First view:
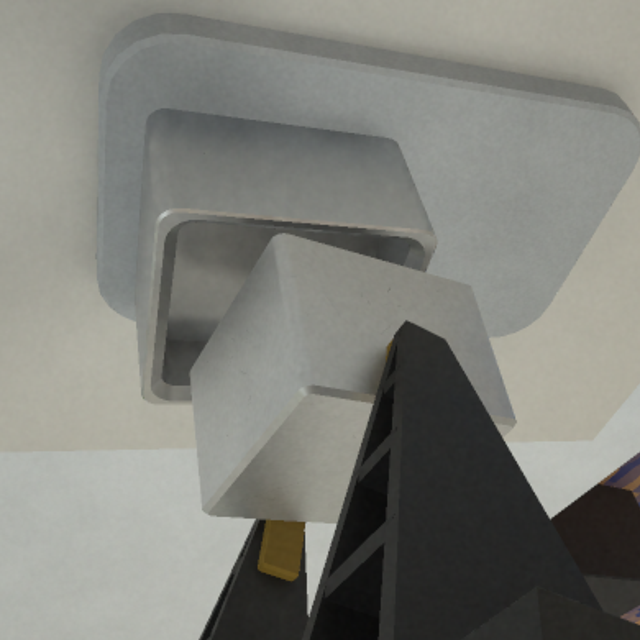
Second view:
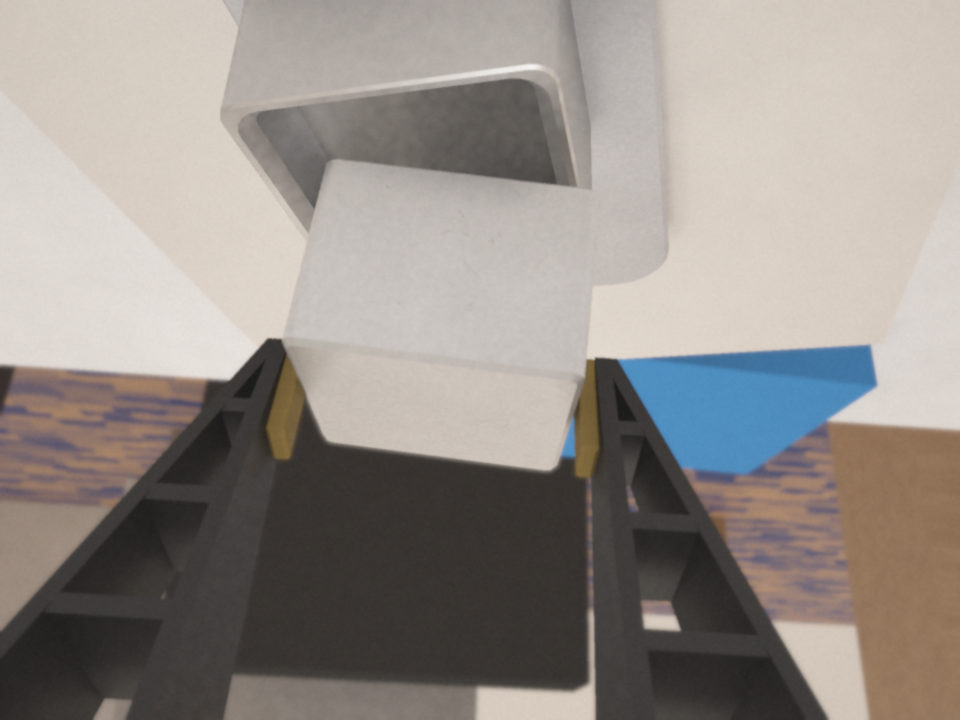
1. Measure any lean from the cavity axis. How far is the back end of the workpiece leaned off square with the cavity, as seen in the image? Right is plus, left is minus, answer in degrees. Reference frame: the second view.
-5°
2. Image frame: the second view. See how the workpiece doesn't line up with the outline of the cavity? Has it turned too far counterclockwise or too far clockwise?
clockwise
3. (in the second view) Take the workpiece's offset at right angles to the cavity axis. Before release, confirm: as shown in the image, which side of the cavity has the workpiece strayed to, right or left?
Right
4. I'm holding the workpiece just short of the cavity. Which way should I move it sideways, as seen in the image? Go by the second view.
Left.
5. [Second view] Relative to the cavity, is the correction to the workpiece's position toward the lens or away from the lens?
Toward the lens
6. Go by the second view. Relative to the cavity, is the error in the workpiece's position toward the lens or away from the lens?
Away from the lens
